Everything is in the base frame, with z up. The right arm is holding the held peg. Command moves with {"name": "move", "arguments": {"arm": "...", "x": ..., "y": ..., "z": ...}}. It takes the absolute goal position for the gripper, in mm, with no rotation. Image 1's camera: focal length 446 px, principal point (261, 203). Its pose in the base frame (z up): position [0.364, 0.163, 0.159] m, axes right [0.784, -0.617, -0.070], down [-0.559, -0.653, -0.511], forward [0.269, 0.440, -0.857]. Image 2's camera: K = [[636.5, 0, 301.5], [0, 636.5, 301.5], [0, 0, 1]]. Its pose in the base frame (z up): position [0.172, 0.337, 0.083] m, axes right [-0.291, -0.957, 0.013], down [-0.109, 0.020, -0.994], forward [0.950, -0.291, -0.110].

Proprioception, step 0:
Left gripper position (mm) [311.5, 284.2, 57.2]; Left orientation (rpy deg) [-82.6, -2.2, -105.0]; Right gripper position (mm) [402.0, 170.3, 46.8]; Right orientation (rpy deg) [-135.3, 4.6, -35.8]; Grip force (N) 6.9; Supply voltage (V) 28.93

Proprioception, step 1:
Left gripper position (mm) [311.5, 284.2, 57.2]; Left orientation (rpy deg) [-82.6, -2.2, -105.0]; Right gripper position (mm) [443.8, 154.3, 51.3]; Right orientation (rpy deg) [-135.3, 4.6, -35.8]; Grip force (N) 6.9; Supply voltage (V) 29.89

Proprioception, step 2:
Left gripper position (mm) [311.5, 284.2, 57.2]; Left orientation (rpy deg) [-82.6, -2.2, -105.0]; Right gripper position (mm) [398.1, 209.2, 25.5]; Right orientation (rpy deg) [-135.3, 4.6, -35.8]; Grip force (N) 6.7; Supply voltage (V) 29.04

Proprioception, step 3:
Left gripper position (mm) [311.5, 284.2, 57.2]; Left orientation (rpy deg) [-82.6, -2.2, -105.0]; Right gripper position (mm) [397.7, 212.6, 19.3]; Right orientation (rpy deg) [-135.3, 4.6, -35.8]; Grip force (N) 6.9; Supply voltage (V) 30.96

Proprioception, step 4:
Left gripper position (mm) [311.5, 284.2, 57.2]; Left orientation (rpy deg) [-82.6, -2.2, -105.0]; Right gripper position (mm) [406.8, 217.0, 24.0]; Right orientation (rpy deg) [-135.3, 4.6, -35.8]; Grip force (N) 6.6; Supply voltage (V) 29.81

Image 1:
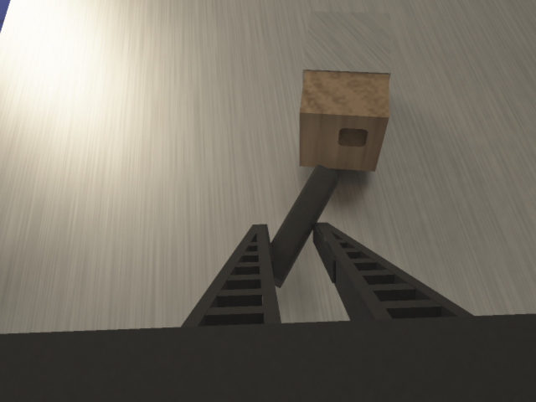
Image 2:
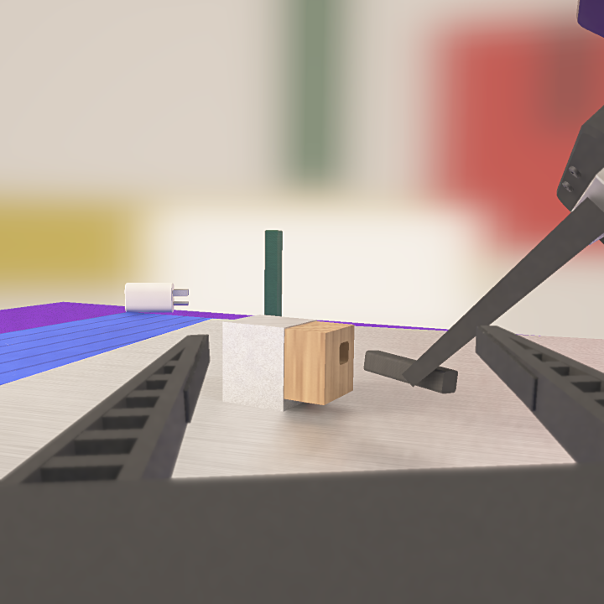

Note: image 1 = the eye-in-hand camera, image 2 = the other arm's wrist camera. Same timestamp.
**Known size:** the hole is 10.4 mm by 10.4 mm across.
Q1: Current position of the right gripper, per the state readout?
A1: [406.8, 217.0, 24.0]
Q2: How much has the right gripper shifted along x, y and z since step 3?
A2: [9.1, 4.4, 4.7]
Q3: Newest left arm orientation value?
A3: [-82.6, -2.2, -105.0]
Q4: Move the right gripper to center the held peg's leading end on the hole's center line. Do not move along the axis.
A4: {"name": "move", "arguments": {"arm": "right", "x": 412.6, "y": 211.0, "z": 24.1}}
